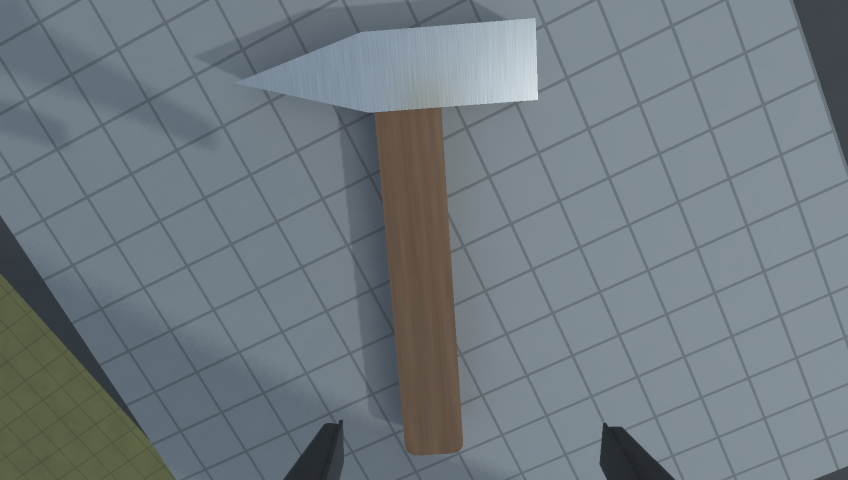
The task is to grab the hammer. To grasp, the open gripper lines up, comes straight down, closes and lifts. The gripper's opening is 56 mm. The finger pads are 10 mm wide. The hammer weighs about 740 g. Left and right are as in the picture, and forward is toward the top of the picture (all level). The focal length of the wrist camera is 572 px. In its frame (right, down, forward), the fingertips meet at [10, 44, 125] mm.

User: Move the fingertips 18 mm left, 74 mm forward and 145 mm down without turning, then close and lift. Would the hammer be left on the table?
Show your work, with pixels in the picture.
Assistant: Open fingertips: [346, 100] and [474, 101]
Their height above the table: 8 mm
Way in: a finger hits the hammer at [481, 87].
Answer: Yes
